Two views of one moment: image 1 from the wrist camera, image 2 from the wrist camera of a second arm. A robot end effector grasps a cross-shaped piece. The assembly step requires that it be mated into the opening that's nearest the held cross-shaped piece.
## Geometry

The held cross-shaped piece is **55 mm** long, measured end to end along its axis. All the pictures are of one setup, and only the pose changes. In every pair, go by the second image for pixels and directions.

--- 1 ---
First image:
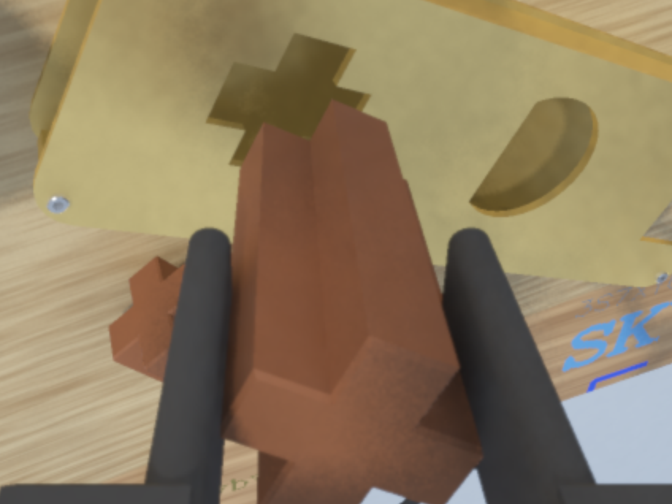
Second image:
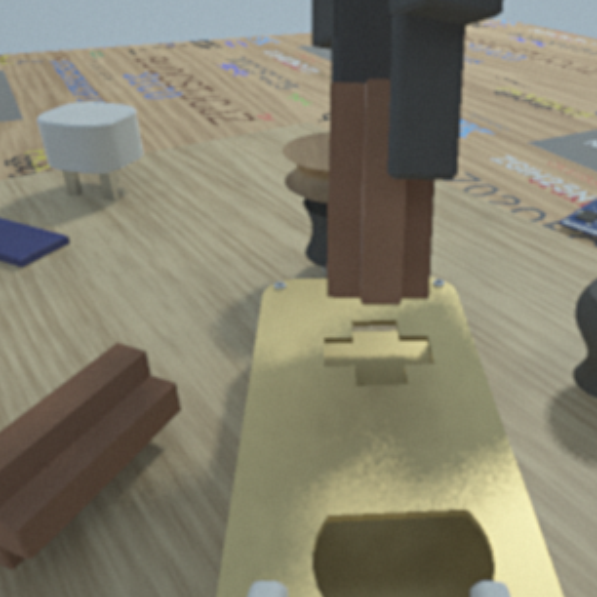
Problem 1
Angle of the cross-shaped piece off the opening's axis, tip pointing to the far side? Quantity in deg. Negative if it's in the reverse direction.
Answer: -20.5

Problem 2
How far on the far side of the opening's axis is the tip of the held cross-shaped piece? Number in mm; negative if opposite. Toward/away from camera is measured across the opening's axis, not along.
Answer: -0.1

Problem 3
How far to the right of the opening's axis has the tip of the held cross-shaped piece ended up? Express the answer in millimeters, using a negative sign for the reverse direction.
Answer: -0.7

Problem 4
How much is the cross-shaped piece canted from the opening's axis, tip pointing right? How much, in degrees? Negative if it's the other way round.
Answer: -0.2
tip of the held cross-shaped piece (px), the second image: (376, 295)

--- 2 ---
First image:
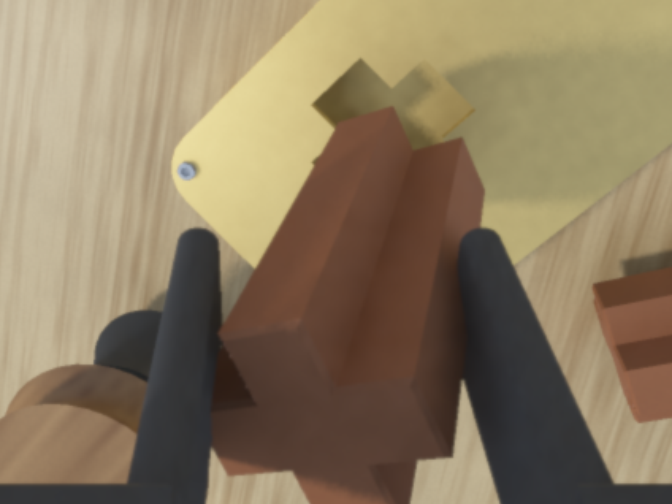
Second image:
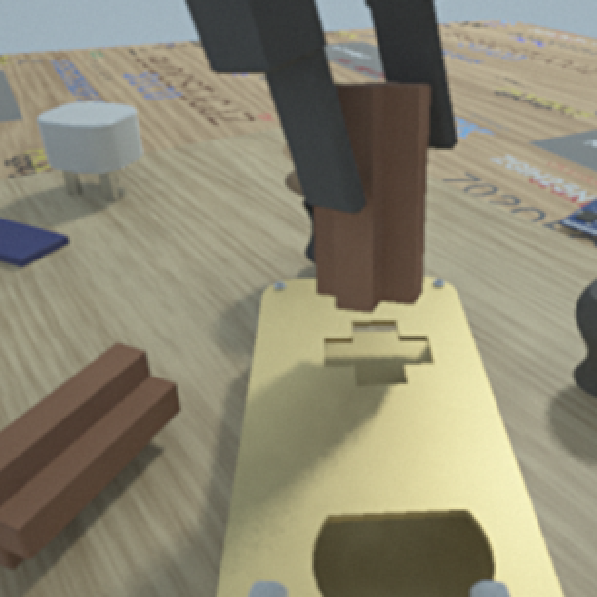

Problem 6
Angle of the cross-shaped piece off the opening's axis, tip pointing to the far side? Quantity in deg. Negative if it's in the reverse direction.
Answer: -11.3

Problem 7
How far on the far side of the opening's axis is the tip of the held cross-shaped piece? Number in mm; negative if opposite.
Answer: -0.3

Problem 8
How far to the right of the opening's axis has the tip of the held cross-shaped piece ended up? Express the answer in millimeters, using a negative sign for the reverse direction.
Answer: -2.6

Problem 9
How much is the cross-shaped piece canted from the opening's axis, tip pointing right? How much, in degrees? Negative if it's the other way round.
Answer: +1.2
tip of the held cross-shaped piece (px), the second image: (370, 294)

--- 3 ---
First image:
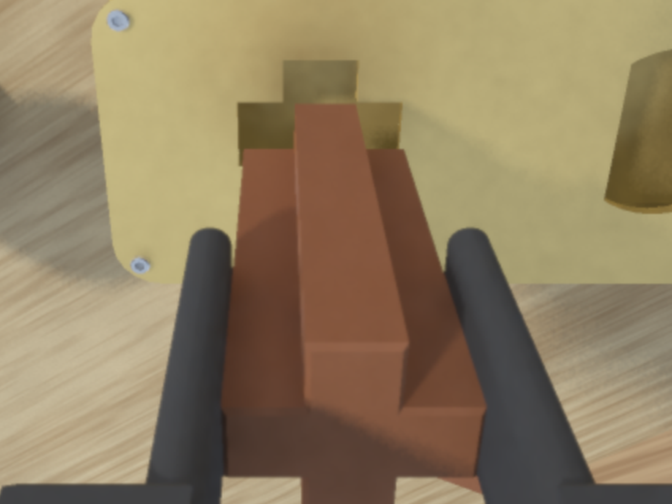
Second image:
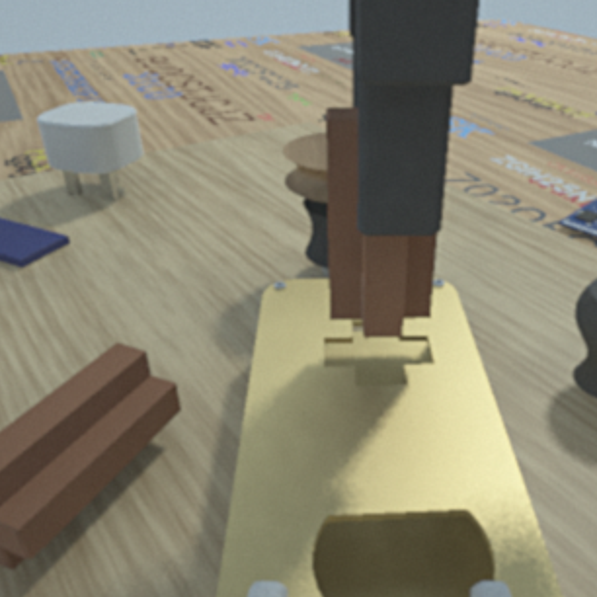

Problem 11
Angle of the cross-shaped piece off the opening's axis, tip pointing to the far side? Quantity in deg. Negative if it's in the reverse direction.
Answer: 0.0

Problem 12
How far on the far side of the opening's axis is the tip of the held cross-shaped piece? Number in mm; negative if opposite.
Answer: 0.0

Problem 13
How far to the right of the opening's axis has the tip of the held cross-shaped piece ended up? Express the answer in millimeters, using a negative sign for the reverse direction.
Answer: 0.0

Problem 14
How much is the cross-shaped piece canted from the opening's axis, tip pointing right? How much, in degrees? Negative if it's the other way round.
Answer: 0.0
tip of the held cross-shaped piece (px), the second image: (379, 310)

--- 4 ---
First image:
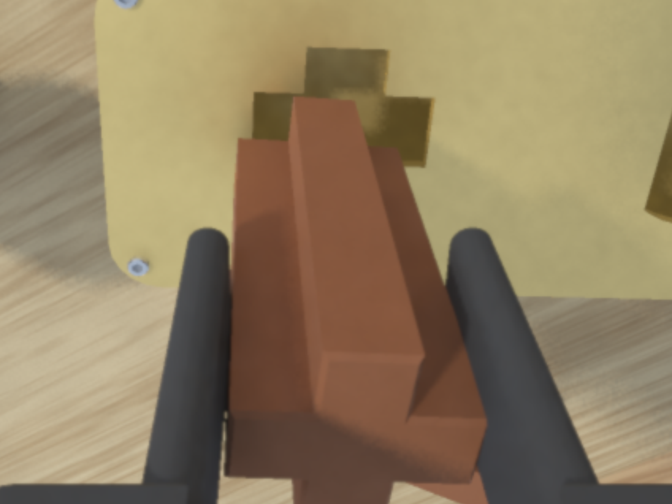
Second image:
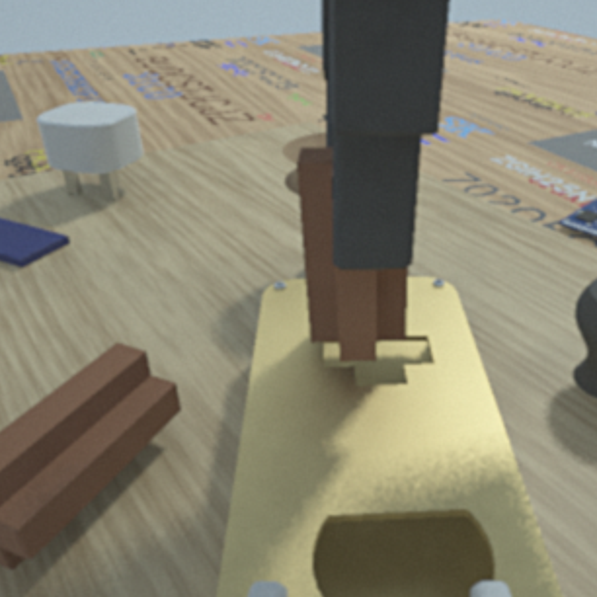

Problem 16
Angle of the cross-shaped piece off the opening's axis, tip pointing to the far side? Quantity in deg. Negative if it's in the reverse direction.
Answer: +1.6

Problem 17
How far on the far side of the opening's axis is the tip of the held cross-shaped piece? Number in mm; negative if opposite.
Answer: +4.2

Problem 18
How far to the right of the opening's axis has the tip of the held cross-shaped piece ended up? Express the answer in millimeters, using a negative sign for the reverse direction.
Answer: -5.8

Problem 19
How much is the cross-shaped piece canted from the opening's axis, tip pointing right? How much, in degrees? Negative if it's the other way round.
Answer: +1.5
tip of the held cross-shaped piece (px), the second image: (358, 332)

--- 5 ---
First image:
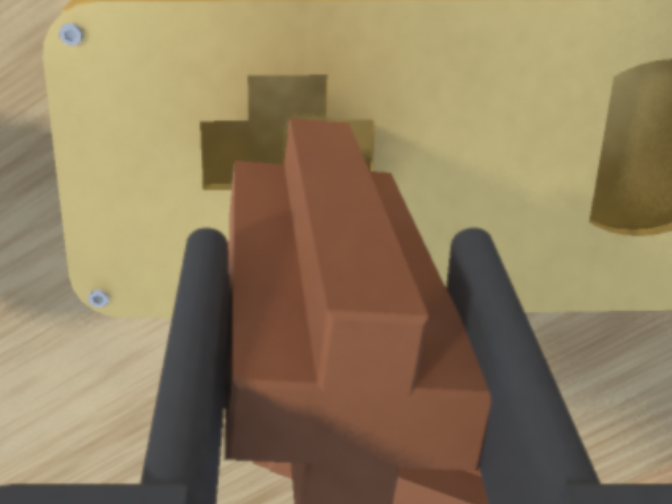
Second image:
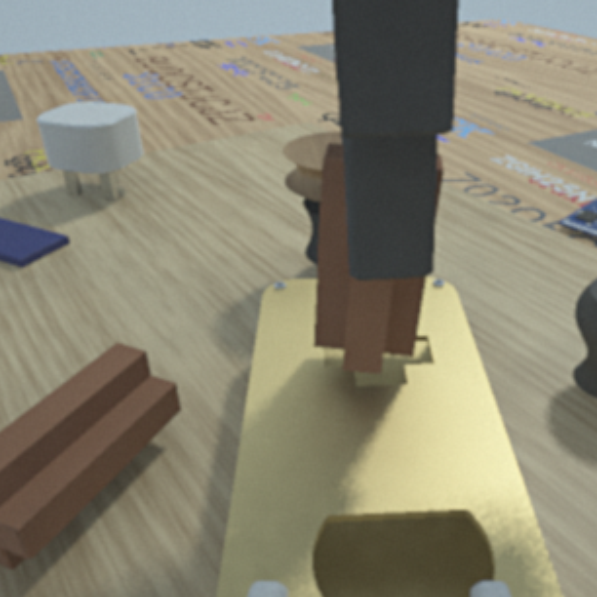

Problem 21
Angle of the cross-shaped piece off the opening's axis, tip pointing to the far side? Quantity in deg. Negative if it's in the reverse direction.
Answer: +1.6

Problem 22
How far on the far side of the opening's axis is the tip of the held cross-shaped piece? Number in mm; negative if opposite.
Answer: -4.1

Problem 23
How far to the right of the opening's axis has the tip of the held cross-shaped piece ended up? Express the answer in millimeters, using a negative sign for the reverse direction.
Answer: -3.9

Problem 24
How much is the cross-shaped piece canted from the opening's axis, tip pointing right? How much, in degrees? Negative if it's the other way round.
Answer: -4.1
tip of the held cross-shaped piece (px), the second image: (364, 341)

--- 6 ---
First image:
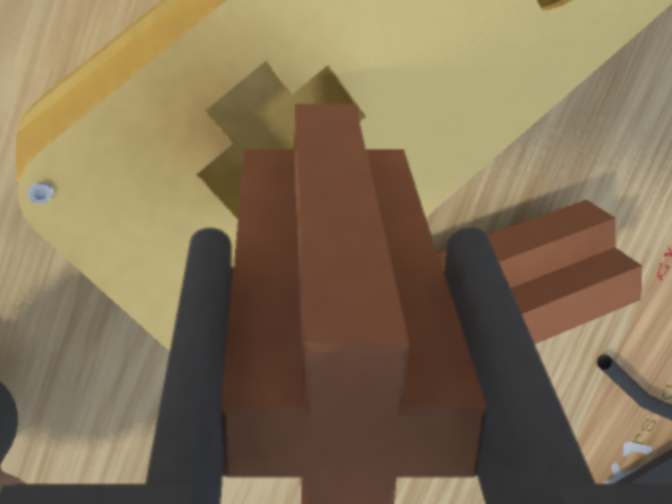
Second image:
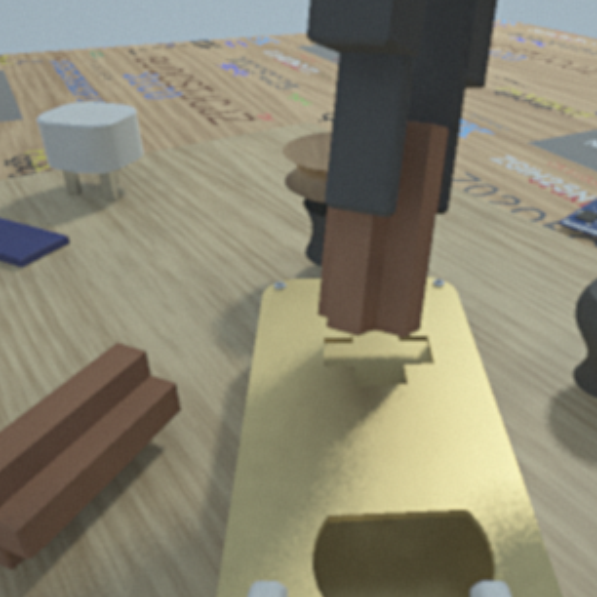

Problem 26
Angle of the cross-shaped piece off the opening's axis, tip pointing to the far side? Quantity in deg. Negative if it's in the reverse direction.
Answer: -19.5

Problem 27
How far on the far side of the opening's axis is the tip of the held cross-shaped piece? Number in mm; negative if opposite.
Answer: -2.2

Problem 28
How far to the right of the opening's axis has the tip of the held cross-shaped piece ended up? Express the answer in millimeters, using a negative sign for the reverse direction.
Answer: -3.0

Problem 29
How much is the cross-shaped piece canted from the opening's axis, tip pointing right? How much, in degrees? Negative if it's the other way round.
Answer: -5.2
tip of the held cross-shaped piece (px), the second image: (368, 323)
